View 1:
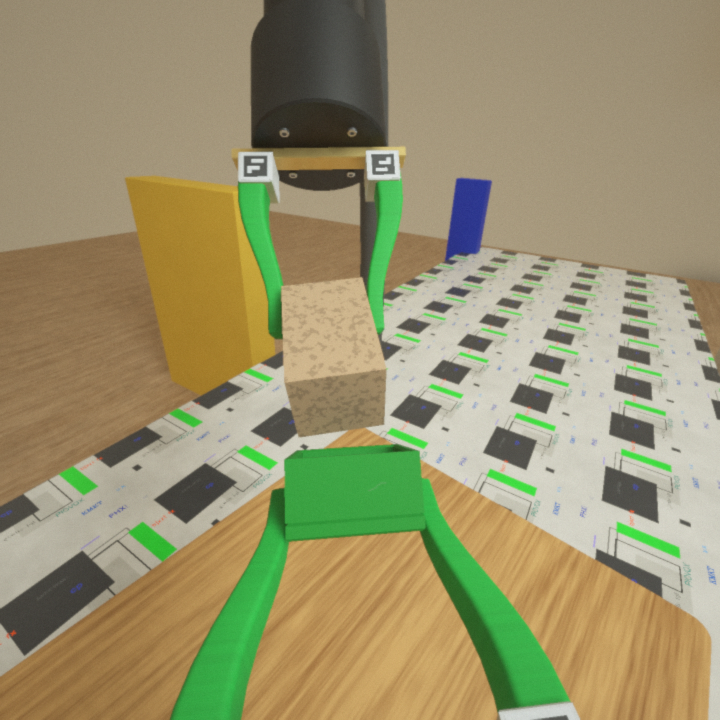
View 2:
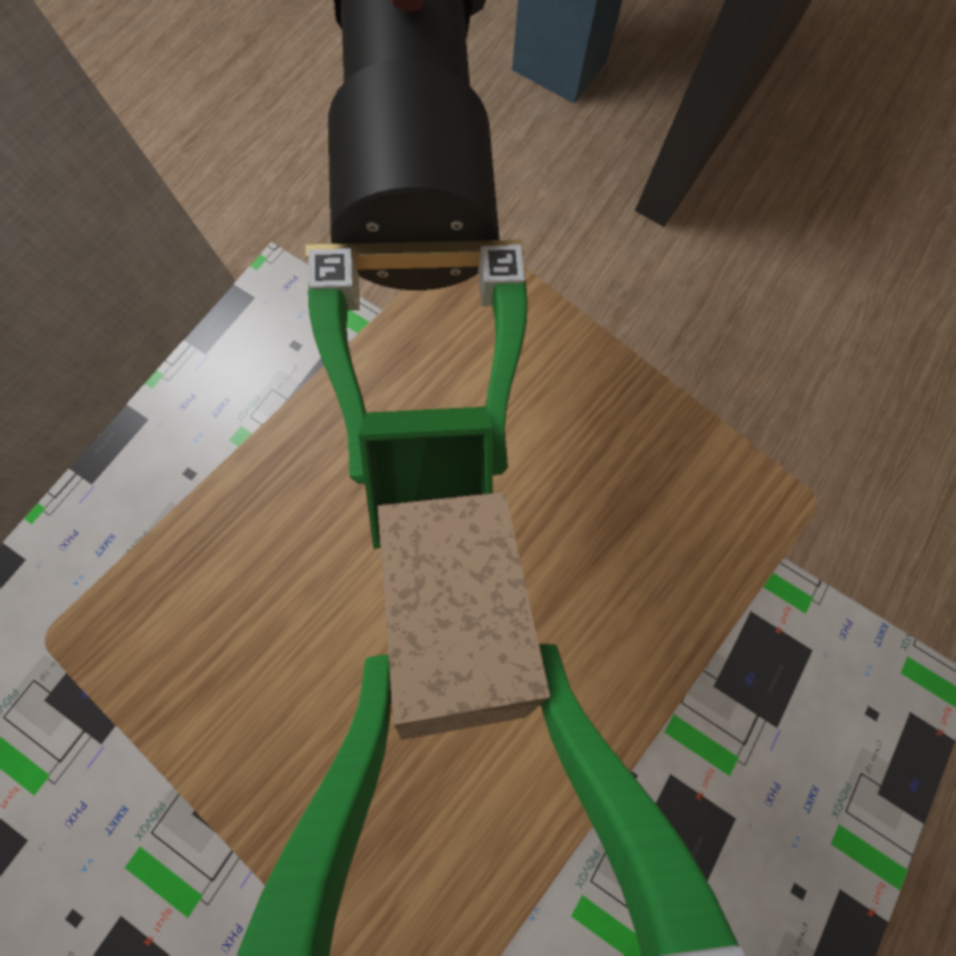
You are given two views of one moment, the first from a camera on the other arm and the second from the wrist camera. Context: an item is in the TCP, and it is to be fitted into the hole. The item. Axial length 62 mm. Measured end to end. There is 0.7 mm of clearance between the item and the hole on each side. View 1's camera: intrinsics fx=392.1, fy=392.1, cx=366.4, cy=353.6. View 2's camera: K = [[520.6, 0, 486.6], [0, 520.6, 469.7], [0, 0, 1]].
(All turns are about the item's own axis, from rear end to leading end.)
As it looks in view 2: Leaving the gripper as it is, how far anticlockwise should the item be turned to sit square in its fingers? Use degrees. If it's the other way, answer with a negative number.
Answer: 2
